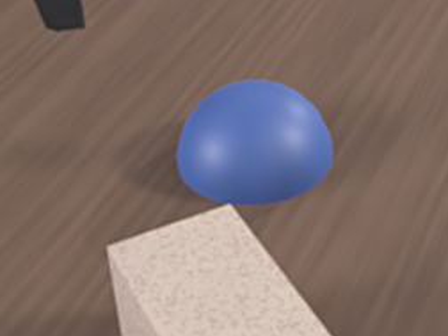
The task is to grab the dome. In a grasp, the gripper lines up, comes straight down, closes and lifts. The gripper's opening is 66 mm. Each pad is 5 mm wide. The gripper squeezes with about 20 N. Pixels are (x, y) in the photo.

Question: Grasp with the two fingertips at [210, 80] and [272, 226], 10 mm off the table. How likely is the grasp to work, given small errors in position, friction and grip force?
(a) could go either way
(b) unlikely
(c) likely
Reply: a
